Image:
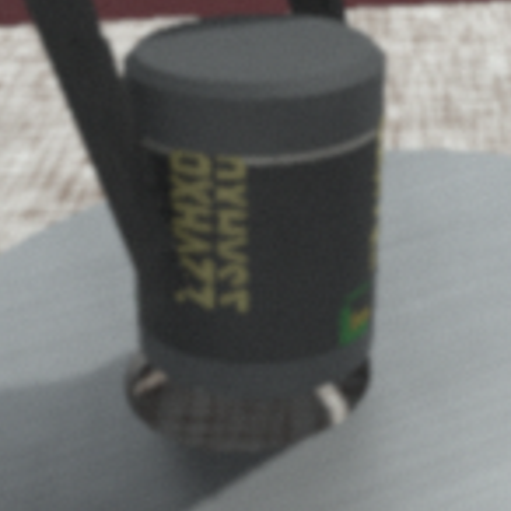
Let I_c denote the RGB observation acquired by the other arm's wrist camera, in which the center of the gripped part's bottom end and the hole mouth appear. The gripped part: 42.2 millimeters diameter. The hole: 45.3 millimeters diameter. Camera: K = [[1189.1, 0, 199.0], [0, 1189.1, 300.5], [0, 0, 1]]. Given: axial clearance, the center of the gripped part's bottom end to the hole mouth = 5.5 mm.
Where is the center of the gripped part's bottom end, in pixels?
x=255, y=343
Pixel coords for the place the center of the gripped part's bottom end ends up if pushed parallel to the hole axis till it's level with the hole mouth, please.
x=257, y=367
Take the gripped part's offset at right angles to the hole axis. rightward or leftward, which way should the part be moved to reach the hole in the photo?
leftward
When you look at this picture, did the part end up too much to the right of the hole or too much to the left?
right
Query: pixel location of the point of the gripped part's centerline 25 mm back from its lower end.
x=254, y=216
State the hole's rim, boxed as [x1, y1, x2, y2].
[124, 304, 370, 451]
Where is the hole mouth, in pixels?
x=246, y=371
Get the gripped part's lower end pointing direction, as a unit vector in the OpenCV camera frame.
[0.03, 0.88, 0.47]
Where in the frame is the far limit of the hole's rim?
x=241, y=304
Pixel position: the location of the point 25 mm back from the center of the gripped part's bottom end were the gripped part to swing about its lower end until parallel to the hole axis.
x=244, y=222
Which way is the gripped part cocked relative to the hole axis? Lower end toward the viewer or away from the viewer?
Toward
